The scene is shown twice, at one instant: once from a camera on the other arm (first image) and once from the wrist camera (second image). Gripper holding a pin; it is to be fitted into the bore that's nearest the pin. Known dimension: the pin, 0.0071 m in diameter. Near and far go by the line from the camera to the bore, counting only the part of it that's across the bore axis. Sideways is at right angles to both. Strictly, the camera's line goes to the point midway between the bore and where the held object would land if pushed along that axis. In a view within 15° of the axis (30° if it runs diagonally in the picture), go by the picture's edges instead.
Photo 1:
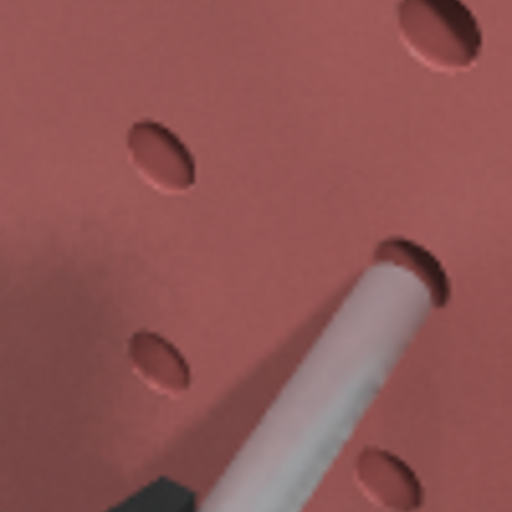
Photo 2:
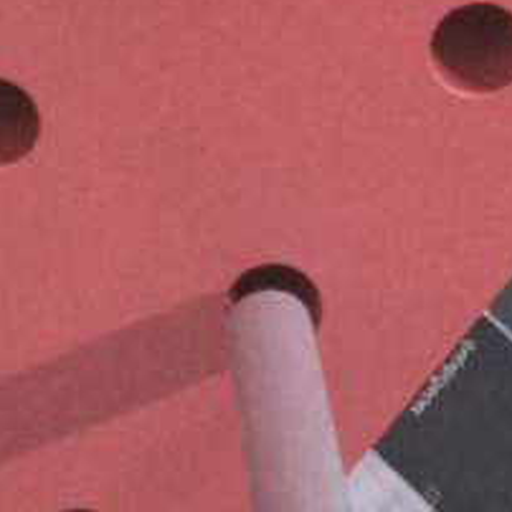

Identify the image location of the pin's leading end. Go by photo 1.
[399, 289]
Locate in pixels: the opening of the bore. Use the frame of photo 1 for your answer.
[410, 276]
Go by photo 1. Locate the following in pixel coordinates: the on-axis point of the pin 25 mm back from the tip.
[277, 470]
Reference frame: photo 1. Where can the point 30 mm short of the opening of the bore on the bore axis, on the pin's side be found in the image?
[223, 476]
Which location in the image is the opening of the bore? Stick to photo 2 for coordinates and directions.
[272, 308]
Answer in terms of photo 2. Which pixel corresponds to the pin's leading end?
[267, 322]
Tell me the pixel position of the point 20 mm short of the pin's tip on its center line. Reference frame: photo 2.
[295, 480]
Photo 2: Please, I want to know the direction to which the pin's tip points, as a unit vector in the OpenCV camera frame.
[-0.09, -0.31, 0.95]
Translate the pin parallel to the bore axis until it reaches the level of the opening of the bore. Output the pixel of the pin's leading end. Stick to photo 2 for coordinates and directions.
[267, 313]
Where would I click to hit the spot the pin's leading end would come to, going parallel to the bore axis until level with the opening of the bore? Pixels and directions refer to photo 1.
[408, 280]
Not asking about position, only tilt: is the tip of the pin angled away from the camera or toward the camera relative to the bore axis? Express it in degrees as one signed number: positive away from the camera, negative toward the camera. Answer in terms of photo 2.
-4.3
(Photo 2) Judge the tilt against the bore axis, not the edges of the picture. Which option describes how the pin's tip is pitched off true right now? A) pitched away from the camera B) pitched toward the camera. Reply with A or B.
B
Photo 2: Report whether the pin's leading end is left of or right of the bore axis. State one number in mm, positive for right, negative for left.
-0.5
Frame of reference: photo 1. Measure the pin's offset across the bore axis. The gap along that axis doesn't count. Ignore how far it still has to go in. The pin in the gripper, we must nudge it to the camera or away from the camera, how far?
To the camera, 0.6 mm.
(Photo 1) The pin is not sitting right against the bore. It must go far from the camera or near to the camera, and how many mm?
Near to the camera, by 0.6 mm.
